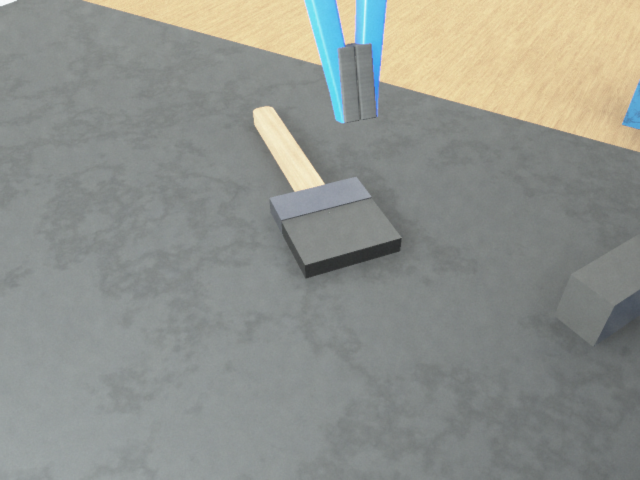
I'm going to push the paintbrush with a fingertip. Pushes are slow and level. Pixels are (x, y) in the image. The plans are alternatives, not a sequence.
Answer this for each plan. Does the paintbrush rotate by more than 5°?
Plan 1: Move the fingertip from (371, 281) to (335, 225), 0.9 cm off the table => No.
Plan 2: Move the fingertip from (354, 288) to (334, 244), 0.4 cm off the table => No.
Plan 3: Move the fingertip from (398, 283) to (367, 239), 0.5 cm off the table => No.
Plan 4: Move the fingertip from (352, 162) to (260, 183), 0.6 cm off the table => Yes.
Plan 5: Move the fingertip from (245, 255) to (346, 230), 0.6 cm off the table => Yes.
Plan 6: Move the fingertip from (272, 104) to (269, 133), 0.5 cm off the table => Yes.
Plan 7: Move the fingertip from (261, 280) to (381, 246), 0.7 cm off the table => Yes.
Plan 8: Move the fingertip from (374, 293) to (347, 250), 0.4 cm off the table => No.
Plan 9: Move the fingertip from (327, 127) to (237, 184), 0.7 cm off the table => Yes.
